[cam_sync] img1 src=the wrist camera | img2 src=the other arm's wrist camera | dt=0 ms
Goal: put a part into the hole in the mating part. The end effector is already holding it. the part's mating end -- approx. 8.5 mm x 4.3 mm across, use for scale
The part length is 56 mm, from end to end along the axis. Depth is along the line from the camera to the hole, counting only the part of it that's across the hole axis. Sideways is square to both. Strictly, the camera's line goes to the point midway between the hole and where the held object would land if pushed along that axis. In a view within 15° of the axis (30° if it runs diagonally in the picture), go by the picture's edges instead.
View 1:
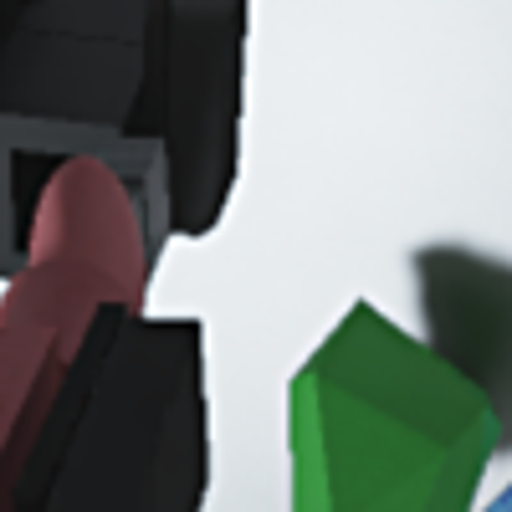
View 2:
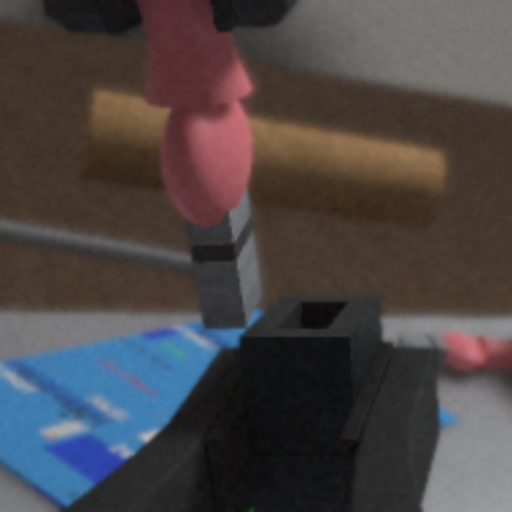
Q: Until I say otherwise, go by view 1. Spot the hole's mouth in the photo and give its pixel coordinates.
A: [47, 204]
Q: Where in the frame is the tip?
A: [140, 186]
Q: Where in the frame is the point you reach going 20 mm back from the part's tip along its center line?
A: [82, 308]
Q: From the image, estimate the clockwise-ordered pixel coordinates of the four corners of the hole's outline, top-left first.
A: [9, 148], [82, 156], [83, 259], [13, 252]
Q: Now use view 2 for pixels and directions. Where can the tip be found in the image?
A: [234, 312]
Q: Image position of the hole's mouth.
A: [313, 314]
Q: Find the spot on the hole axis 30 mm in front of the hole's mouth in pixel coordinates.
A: [296, 38]
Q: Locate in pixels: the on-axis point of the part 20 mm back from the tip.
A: [205, 132]
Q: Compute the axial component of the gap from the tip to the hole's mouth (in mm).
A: 1
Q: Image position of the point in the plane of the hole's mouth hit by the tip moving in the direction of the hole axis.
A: [235, 324]
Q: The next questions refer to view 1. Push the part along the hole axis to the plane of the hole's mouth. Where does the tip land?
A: [143, 177]
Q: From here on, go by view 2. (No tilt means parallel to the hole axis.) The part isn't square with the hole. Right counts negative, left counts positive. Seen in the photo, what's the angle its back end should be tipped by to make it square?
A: -3.5°
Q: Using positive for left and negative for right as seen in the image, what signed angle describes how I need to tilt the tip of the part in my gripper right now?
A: 3.5°
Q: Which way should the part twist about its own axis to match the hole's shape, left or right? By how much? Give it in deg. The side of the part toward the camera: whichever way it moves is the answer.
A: 5.9 degrees left
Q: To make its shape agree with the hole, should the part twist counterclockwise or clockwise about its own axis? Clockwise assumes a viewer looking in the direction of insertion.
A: clockwise
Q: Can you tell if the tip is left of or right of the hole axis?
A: left
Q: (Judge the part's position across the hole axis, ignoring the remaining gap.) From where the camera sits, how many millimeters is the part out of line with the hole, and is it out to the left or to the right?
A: 8 mm, to the left
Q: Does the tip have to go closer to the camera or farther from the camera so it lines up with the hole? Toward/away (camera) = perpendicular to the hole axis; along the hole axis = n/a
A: farther
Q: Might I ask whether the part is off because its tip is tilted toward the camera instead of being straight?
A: No
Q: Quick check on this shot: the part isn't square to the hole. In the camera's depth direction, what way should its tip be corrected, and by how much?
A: Toward the camera, 8.0°
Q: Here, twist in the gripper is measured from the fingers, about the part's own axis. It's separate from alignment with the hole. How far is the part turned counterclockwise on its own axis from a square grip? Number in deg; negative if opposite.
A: 0.0
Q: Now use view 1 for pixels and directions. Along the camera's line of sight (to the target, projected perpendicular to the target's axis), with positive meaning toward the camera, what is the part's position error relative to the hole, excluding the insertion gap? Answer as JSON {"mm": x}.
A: {"mm": 6}
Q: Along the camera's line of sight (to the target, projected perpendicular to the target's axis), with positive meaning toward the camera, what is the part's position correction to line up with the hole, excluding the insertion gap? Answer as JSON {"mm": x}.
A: {"mm": -6}
